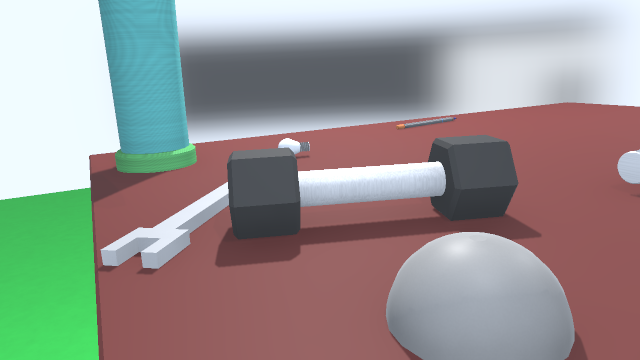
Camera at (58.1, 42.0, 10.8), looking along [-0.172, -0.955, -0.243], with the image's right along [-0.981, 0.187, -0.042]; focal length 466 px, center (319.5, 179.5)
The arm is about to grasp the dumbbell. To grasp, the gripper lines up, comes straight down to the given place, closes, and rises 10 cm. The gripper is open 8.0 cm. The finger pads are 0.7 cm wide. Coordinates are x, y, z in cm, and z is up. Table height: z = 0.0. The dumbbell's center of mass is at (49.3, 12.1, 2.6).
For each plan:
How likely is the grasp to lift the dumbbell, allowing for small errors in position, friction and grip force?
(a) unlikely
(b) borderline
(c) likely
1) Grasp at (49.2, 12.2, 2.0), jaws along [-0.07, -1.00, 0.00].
c
